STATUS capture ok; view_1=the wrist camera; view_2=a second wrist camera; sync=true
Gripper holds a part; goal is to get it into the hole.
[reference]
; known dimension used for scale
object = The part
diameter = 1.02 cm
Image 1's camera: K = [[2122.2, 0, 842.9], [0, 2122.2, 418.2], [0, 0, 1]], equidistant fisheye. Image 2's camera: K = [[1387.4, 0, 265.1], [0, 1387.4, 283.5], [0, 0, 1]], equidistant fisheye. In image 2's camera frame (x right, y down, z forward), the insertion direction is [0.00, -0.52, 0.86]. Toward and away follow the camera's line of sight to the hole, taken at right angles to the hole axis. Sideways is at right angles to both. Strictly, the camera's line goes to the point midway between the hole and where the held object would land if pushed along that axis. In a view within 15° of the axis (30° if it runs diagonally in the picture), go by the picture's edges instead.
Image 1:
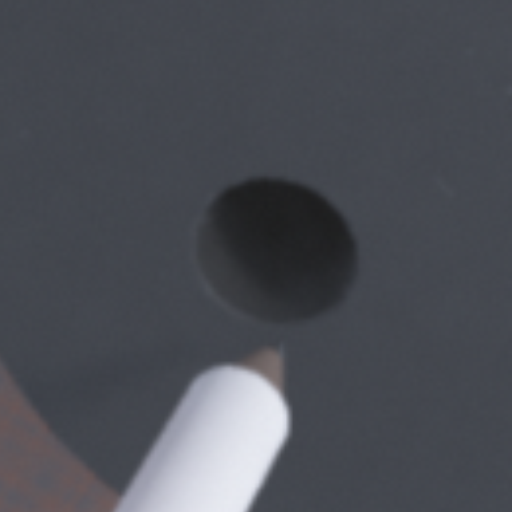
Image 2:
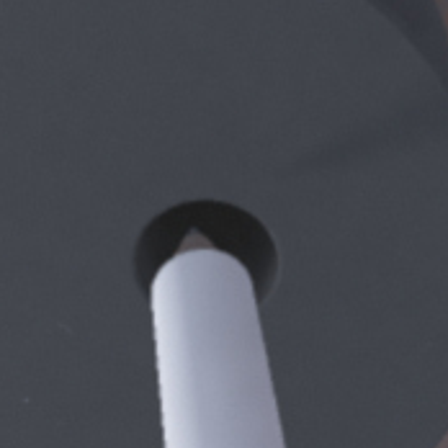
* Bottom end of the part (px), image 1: (276, 344)
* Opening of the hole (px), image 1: (274, 253)
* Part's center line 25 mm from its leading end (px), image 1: (196, 484)
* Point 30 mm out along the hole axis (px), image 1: (212, 417)
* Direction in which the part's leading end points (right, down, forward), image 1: [0.07, -0.53, 0.84]
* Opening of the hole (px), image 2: (206, 264)
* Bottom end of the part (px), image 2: (193, 232)
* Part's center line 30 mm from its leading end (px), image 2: (216, 390)
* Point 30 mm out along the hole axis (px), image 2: (195, 418)
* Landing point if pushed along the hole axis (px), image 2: (195, 209)
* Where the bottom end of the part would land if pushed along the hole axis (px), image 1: (286, 316)
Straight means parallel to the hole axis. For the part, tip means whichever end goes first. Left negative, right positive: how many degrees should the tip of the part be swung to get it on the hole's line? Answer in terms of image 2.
7°
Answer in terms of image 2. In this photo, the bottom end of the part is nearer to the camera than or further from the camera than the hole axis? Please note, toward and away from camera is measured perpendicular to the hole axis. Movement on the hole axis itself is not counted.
Nearer
